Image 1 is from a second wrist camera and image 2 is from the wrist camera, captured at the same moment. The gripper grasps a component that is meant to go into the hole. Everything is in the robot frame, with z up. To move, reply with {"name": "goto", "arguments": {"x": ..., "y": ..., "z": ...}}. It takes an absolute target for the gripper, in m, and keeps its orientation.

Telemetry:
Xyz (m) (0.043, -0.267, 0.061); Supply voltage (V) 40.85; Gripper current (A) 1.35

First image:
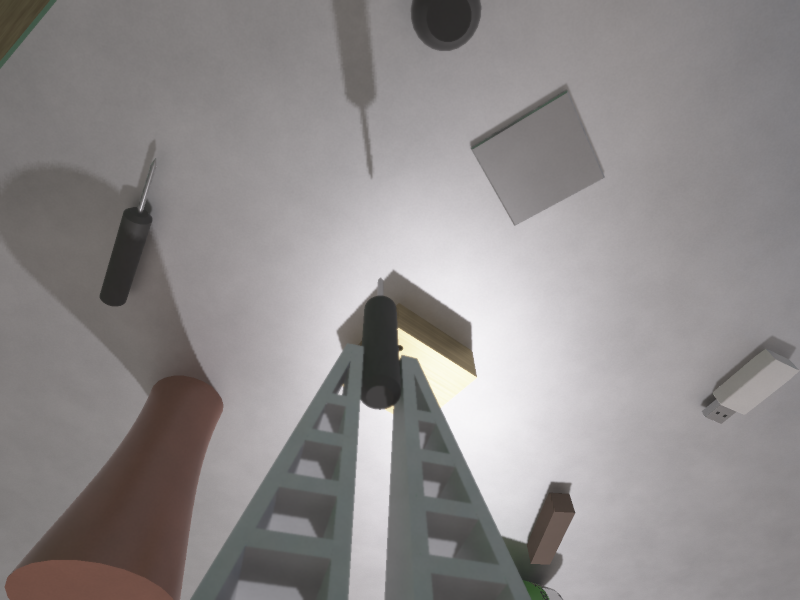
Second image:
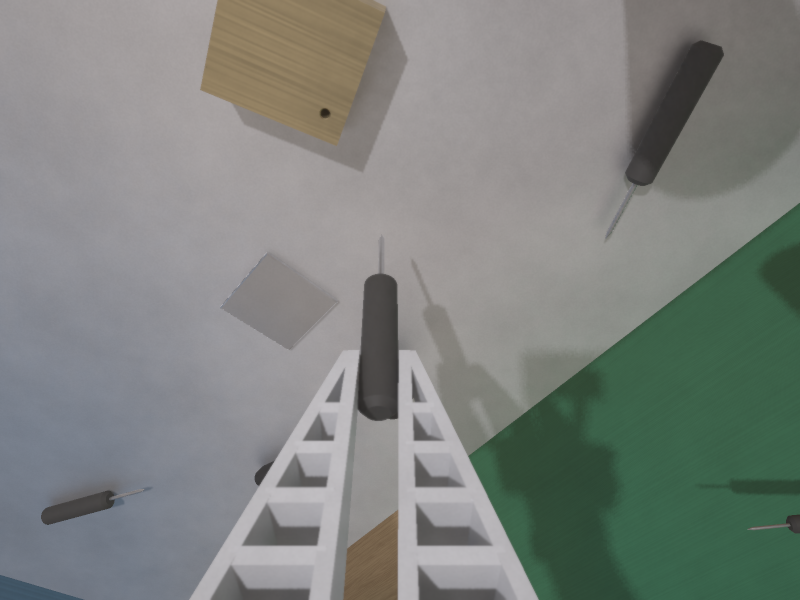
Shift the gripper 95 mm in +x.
{"name": "goto", "arguments": {"x": 0.138, "y": -0.267, "z": 0.061}}
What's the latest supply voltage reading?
40.85 V
